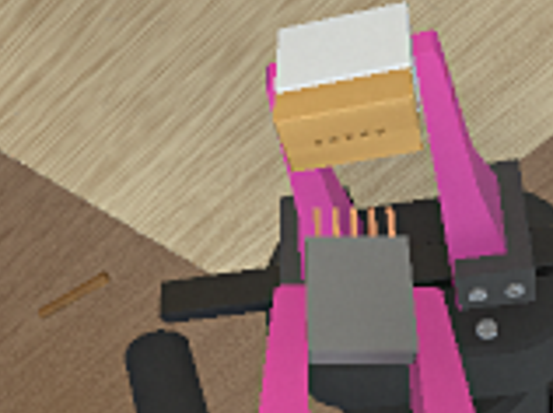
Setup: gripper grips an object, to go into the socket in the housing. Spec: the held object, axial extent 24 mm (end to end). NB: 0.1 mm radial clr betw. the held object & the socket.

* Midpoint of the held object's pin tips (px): [353, 209]
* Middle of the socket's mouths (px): [348, 137]
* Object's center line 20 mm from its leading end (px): [360, 331]
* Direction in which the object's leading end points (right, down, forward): [0.01, -0.85, 0.52]
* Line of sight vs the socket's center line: 44°
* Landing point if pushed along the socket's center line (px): [351, 108]
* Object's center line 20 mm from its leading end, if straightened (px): [354, 328]
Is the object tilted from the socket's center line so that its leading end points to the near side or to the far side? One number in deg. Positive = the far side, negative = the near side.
-2
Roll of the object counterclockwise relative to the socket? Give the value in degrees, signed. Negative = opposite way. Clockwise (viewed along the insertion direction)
-16
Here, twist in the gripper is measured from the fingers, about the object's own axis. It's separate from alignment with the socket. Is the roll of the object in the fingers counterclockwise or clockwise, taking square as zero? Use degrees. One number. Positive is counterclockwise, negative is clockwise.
0
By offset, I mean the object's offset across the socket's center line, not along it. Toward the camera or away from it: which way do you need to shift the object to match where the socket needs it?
Away
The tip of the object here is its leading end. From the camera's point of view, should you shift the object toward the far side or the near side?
The far side
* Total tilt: 3°
